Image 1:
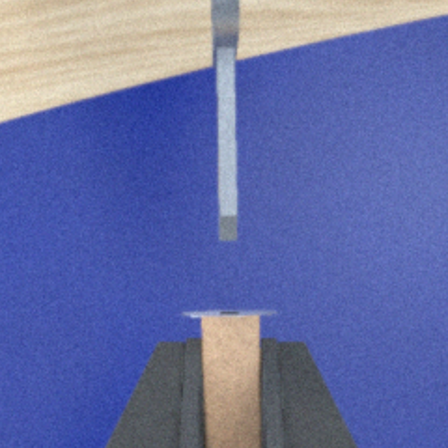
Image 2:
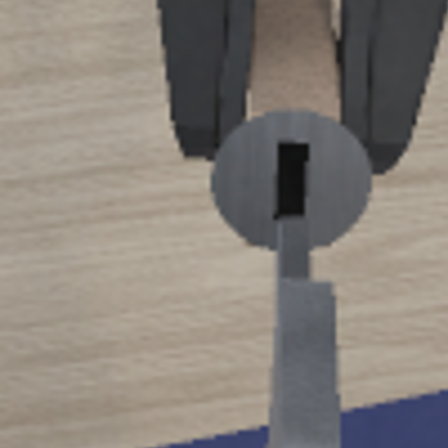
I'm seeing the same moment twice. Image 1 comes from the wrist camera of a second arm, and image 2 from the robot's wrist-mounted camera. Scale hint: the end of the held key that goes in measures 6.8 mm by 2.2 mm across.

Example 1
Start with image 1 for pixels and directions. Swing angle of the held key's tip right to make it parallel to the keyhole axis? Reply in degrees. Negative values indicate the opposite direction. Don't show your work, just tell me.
0.0

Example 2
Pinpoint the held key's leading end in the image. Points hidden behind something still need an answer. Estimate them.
(228, 240)

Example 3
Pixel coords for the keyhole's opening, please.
(229, 313)

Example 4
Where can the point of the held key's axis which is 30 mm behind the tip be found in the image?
(224, 20)

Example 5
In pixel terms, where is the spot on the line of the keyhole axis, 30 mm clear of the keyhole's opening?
(225, 88)

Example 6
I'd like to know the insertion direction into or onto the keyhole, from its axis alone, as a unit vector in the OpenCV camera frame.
[0.02, 1.00, -0.03]

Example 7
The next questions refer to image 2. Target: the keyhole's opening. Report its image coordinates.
(291, 181)

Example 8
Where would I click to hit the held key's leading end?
(291, 239)

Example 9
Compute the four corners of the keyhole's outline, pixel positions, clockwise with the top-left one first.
(278, 141), (309, 142), (304, 221), (273, 220)

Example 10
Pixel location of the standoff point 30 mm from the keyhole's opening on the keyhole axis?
(293, 387)

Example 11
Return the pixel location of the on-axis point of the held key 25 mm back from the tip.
(293, 426)

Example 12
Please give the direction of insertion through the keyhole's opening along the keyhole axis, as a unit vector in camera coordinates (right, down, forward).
[0.00, -0.47, 0.88]

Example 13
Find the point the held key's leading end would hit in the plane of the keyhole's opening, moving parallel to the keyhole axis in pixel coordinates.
(291, 180)

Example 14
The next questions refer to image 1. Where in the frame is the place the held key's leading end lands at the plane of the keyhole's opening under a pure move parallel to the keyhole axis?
(229, 313)

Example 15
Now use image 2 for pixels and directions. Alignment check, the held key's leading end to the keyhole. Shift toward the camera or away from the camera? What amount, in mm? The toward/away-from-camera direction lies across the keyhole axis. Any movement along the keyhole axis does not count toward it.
0 mm
